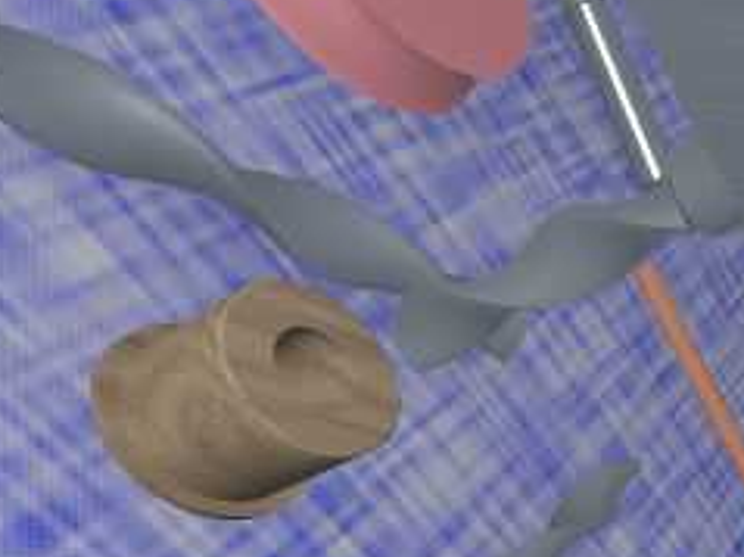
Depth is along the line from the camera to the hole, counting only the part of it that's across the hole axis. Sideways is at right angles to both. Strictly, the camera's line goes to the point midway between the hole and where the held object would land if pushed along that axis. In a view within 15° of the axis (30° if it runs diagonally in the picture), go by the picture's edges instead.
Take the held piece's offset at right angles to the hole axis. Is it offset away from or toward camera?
Away
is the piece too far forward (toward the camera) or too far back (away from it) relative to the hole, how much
too far back, 9.2 mm
